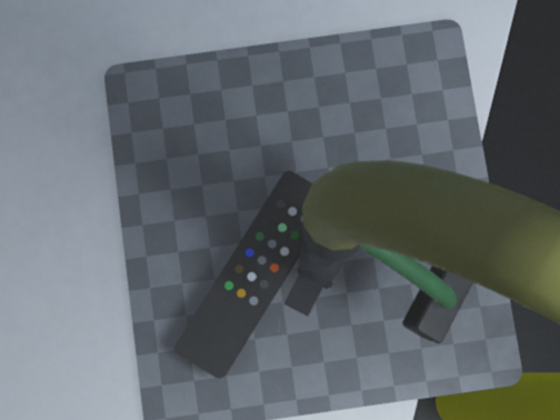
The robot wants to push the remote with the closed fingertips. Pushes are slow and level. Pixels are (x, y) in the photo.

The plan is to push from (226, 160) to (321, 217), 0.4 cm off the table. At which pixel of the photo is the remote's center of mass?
(254, 273)

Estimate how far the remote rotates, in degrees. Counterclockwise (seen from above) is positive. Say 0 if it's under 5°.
-30
